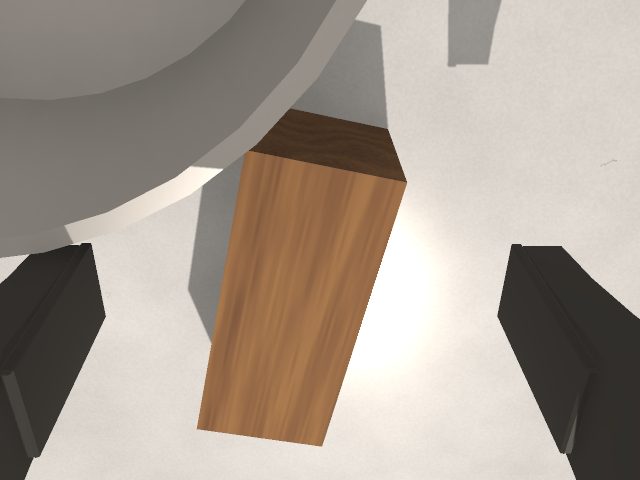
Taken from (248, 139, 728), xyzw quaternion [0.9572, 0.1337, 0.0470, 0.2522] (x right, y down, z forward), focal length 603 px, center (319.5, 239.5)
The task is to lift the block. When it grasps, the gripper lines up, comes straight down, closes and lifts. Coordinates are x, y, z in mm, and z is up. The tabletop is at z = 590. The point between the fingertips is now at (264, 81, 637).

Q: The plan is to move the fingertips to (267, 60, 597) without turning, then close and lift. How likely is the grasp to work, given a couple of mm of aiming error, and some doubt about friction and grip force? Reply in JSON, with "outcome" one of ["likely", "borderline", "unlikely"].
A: {"outcome": "likely"}
